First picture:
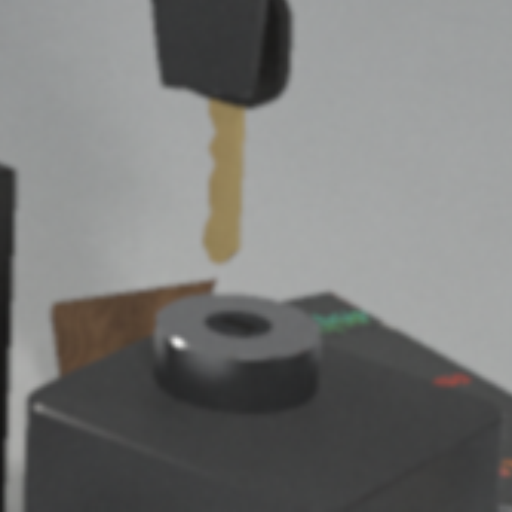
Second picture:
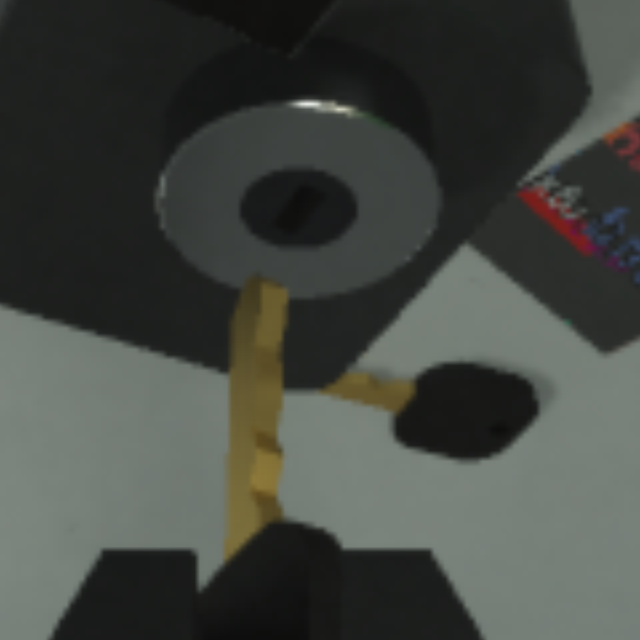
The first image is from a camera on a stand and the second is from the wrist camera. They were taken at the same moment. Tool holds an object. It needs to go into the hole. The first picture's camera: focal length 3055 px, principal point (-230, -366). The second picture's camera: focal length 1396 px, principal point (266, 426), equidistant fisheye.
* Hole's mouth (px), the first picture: (238, 324)
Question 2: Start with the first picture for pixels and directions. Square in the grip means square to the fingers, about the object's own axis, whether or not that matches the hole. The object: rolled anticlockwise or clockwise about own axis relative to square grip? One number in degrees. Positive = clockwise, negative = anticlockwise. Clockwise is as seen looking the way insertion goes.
28
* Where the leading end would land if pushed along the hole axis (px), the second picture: (261, 187)
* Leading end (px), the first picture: (219, 261)
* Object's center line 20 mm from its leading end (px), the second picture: (257, 444)
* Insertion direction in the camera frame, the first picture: [-0.02, 0.98, 0.17]
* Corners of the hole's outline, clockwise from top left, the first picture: (217, 320), (226, 316), (259, 327), (249, 332)
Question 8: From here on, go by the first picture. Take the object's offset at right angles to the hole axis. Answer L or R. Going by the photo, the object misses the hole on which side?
L
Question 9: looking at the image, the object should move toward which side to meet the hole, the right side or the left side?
the right side
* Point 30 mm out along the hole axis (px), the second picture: (301, 432)
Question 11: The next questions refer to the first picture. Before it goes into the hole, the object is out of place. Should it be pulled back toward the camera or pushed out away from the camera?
Pushed out
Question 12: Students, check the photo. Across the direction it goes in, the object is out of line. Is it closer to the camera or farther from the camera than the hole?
Closer
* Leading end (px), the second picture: (260, 283)
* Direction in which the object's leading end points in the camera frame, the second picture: [0.01, -0.82, 0.58]
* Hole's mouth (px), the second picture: (298, 209)
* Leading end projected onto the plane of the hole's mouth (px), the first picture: (216, 329)
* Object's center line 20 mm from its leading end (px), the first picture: (223, 161)
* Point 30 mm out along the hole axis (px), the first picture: (245, 175)
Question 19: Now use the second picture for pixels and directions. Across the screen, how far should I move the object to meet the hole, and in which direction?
4 mm to the right
